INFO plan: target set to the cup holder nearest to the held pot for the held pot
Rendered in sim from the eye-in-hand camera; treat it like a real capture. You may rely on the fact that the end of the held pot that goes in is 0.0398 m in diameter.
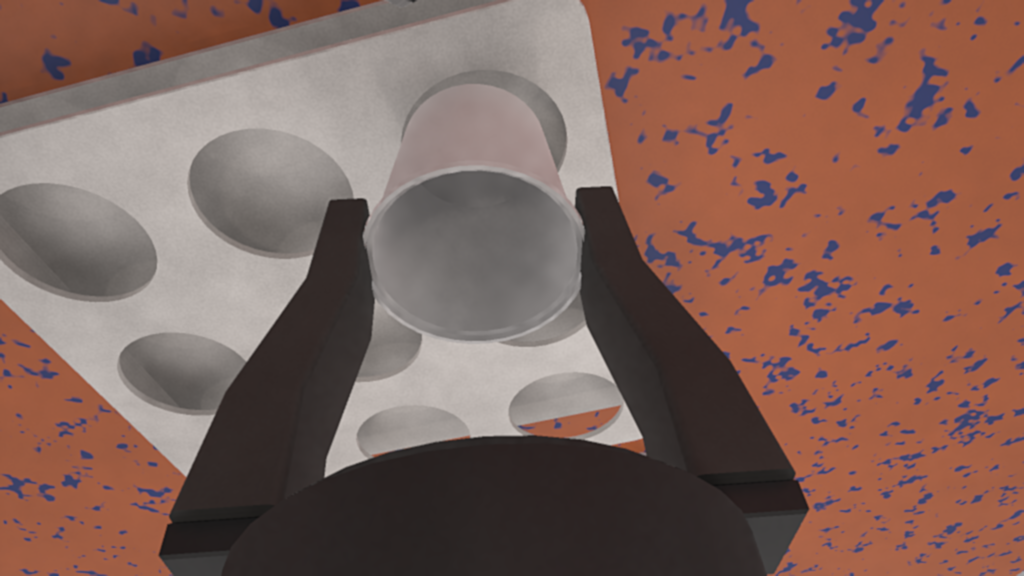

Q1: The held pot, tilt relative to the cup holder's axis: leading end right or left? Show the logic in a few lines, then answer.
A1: Leading end at (474, 150)
50 mm back along its center line: (475, 261)
If it were straight, that would be at (482, 268)
The difference has a component of 5.7 px left
At about 4.32 px/mm, that's 5.7 / 4.32 = 1.3 mm
Its rear end leans asin(1.3 / 50) = 1° that way, so its leading end points right
=> right

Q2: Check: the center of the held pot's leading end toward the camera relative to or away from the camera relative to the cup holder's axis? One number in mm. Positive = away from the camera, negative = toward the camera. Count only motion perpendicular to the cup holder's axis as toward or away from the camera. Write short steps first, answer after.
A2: Leading end at (474, 150), cup holder at (484, 146)
Gap along the axis ≈ 7.5 mm
Pushed straight in, it lands at (473, 135)
Its miss has a component of 11.9 px toward the camera
Scale that way ≈ 2.96 px/mm
Offset = 11.9 / 2.96 = 4.0 mm
=> -4.0

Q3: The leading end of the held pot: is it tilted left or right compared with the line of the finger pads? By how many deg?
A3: right, 2°

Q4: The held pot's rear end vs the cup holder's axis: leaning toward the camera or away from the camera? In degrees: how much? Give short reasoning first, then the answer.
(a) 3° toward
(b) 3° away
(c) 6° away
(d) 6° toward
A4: Leading end at (474, 150)
50 mm back along its center line: (475, 261)
If it were straight, that would be at (482, 268)
The difference has a component of 7.6 px toward the camera
At about 3.22 px/mm, that's 7.6 / 3.22 = 2.4 mm
Its rear end leans asin(2.4 / 50) = 3° that way, so its leading end points away from the camera
=> a

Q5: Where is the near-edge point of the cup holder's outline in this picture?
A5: (479, 70)

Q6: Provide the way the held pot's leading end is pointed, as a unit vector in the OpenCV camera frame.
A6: [-0.04, -0.66, 0.75]
